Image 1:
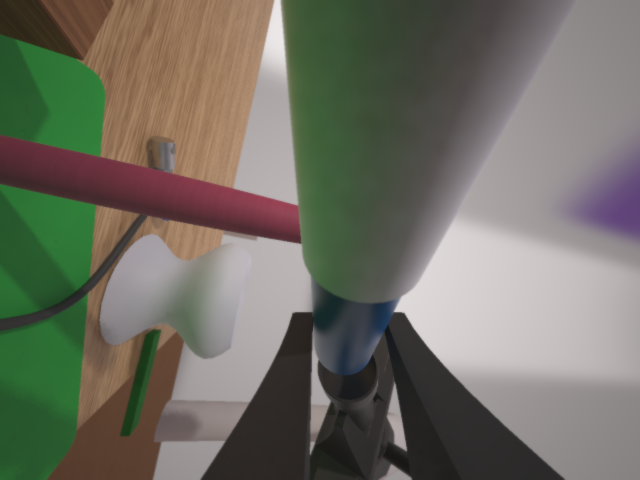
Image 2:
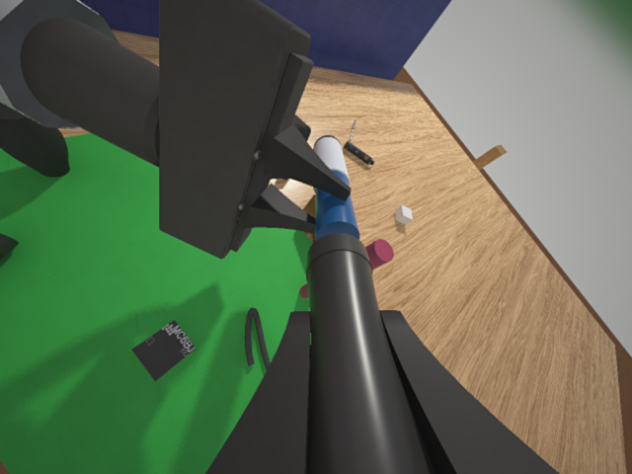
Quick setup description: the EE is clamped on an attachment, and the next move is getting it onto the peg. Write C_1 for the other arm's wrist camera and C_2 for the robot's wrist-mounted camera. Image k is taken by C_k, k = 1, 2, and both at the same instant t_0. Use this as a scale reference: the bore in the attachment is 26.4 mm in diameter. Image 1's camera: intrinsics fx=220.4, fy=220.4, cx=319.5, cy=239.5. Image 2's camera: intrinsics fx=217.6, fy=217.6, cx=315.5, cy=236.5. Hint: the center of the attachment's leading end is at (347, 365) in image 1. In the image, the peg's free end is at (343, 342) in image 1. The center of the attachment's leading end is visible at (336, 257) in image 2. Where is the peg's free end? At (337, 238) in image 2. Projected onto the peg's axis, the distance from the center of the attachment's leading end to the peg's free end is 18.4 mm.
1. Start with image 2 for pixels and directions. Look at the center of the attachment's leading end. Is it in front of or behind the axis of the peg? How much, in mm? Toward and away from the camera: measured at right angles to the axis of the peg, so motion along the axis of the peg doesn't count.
4.9 mm in front

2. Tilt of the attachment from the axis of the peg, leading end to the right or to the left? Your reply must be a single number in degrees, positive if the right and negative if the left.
-1

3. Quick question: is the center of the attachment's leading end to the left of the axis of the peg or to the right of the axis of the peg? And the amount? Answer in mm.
1.6 mm left

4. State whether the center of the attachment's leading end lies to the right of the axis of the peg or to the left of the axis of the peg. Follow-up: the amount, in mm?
1.6 mm left

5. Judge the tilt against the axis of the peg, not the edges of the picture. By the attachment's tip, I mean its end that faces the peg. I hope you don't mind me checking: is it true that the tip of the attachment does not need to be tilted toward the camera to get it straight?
No

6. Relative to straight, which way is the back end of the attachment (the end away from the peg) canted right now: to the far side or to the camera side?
Camera side
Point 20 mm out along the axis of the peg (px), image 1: (339, 357)
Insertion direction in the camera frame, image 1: [0.00, -0.70, -0.71]
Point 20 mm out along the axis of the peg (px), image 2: (341, 266)
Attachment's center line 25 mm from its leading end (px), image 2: (342, 299)
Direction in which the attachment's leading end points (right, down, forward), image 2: [-0.01, -0.55, 0.84]
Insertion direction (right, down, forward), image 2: [-0.01, -0.68, 0.74]
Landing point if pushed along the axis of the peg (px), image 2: (334, 232)
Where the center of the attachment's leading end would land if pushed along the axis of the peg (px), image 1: (351, 352)

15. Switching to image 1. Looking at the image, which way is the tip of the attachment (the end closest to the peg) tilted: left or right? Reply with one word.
left

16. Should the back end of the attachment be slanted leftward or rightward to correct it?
It should be slanted leftward.
